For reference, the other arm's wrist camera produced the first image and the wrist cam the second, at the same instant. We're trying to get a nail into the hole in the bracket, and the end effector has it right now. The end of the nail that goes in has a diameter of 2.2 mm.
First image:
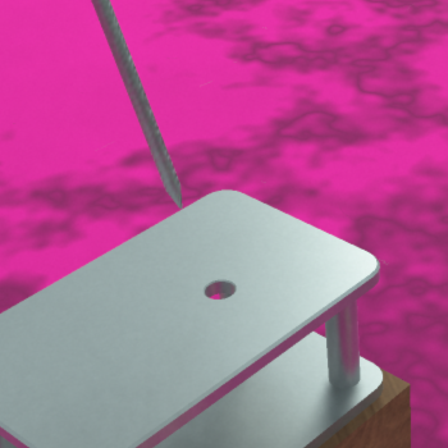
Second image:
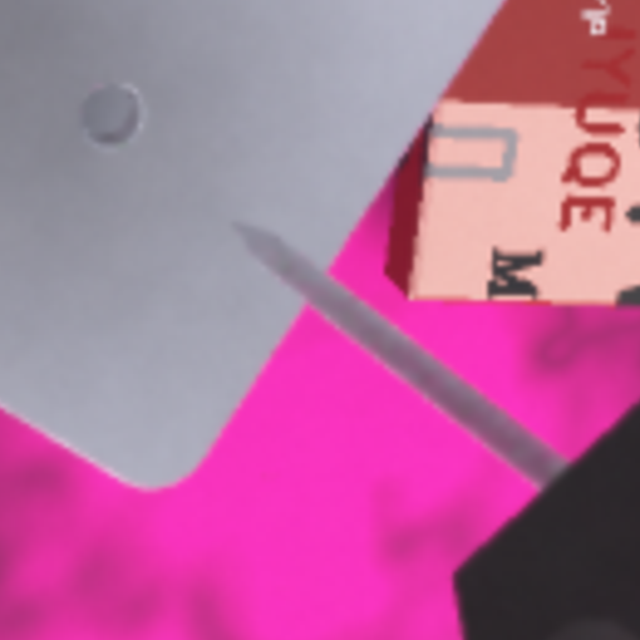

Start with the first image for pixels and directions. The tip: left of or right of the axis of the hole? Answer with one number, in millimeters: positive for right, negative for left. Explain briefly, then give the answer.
Tip at (181, 208), hole at (219, 289)
Gap along the axis ≈ 11.3 mm
Pushed straight in, it lands at (191, 274)
Its miss has a component of 26.4 px left
Scale that way ≈ 7.08 px/mm
Offset = 26.4 / 7.08 = 3.7 mm
=> -3.7
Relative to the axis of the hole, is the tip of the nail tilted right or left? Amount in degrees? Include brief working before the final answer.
Tip at (181, 208)
20 mm back along its center line: (129, 75)
If it were straight, that would be at (161, 77)
The difference has a component of 32.0 px left
At about 7.9 px/mm, that's 32.0 / 7.9 = 4.1 mm
Its tail end leans asin(4.1 / 20) = 12° that way, so its tip points right
=> Right, 12°
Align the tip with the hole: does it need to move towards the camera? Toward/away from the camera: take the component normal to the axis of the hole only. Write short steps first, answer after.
The first image: tip at (181, 208), hole at (219, 289)
The second image: tip at (235, 224), hole at (111, 116)
Let g be the gap along the axis, d the offset away from the first image's camera, and s the offset to the right in the first image
s ≈ -3.7 mm
In the first image it looks 11.8 mm out along the axis: 0.81 g + 0.59 d + 0.01 s = 11.8
In the second image it looks 10.1 mm out along the axis: 0.44 g + 0.83 d - 0.35 s = 10.1
Solving: g = 11.2 mm, d = 4.7 mm
=> Yes
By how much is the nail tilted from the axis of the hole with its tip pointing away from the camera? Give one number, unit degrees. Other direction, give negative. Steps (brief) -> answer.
If it were straight, the nail would be seen about 58° from end-on
It's seen about 66° from end-on
Its tail end leans 66 - 58 = 8° away from the camera, so its tip points towards the camera
=> -8
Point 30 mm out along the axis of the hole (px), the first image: (194, 99)
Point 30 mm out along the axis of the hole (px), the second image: (267, 302)
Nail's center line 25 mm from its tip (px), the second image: (483, 419)
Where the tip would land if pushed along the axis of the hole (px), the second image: (179, 160)
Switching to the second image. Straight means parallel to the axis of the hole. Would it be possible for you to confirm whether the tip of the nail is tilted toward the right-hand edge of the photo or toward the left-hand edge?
It is tilted toward the left-hand edge.
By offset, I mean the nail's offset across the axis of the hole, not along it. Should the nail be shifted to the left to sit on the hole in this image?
Yes
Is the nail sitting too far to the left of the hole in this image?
No
